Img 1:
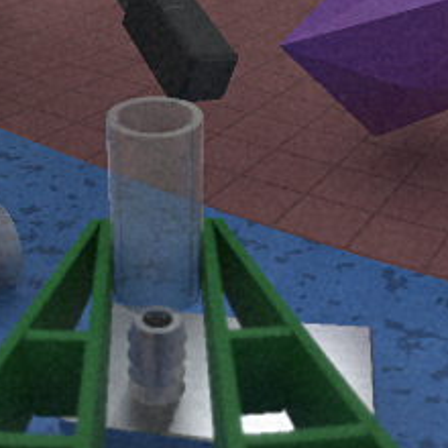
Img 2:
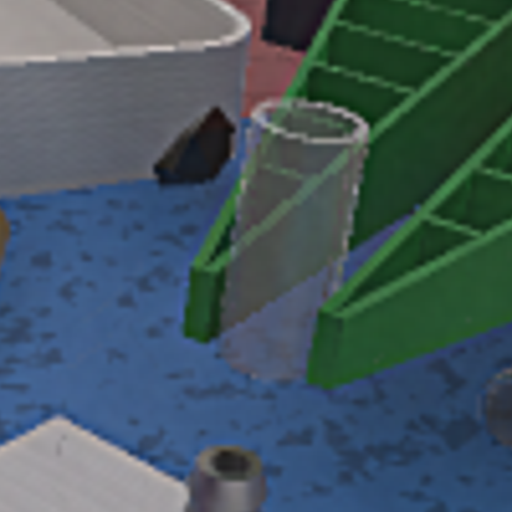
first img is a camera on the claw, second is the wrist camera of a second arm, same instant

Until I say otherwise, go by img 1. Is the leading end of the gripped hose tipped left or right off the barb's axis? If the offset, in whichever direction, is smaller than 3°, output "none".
none

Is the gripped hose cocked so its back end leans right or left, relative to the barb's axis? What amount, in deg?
1.3° left

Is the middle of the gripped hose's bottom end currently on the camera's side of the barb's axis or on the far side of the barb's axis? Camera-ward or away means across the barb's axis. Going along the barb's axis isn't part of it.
Camera's side

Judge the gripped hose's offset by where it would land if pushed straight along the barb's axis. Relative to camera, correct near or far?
Far

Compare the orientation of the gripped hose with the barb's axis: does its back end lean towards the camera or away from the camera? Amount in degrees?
2.0° towards

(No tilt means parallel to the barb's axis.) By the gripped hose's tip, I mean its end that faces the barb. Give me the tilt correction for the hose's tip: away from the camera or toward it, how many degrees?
Toward the camera, 2.0°
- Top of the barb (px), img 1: [157, 319]
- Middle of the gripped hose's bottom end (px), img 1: [157, 290]
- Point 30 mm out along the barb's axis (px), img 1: [159, 163]
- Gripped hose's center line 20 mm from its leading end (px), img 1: [155, 180]
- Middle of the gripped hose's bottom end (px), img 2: [270, 356]
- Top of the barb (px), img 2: [230, 462]
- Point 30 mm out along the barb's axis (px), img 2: [257, 238]
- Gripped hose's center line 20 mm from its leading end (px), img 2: [296, 204]
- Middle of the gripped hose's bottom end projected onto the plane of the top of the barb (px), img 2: [259, 436]
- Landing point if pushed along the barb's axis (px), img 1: [156, 347]
